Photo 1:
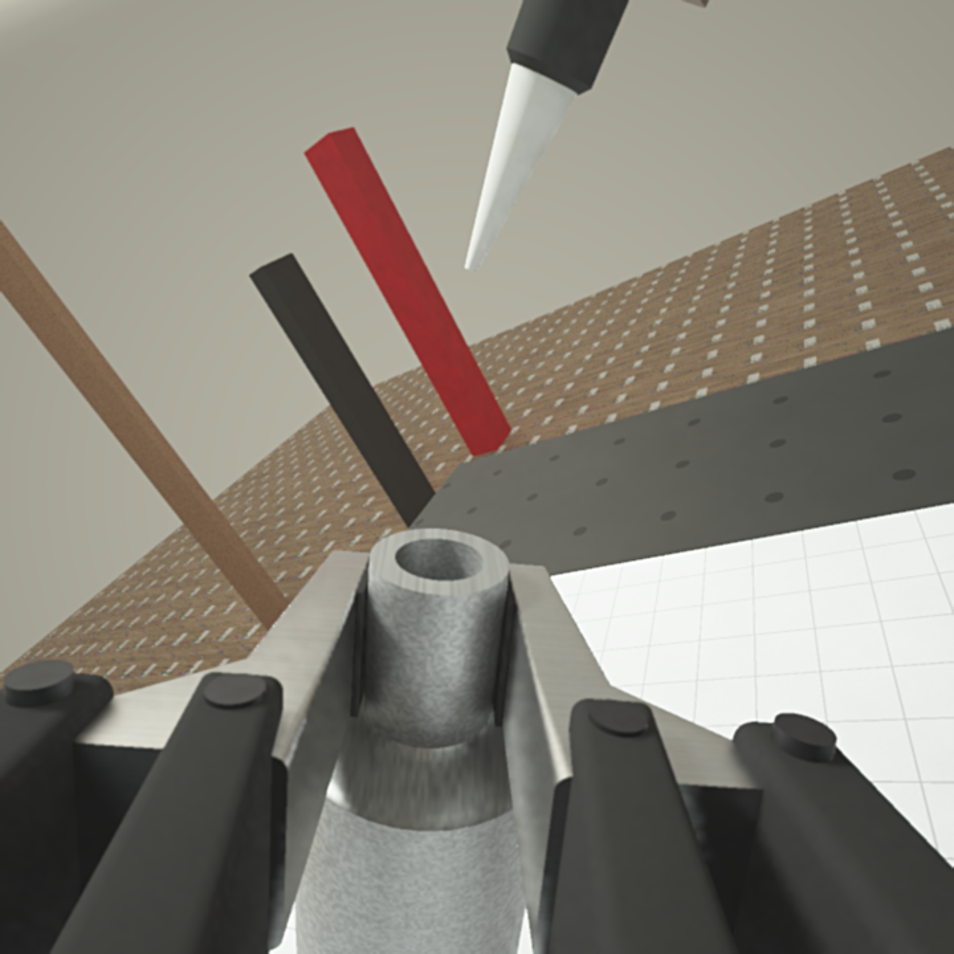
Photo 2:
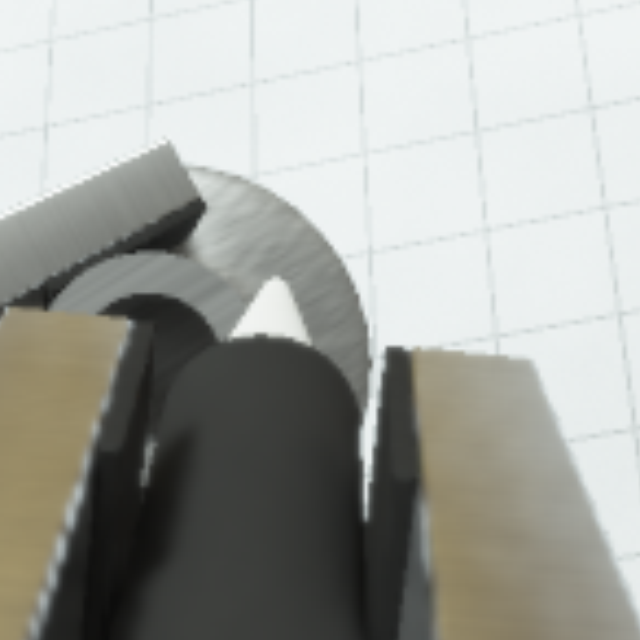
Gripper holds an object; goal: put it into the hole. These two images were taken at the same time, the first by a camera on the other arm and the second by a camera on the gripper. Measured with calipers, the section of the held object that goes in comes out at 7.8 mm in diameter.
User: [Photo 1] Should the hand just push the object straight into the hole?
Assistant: Not yet. Swing the object's tail end 17° left and 11° farther from the camera, pivoting on its leading end. Shift the object 11.3 mm closer to the camera. Then slide it straight in.
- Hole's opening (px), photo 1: (439, 558)
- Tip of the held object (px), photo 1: (470, 269)
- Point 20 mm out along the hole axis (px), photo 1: (452, 408)
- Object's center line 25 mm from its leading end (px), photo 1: (557, 46)
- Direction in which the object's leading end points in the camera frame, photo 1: [-0.37, 0.79, 0.50]
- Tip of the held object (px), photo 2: (276, 290)
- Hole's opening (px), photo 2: (148, 368)
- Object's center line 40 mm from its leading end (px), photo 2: (245, 580)
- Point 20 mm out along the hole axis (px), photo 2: (127, 369)
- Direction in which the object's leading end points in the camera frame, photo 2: [-0.02, -0.20, 0.98]
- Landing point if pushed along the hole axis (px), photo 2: (279, 305)
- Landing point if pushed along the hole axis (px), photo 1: (448, 523)

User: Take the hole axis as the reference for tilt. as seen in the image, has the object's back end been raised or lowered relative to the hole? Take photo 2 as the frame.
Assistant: it's been lowered.

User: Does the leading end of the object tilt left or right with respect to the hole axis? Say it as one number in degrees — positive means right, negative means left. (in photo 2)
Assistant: +1
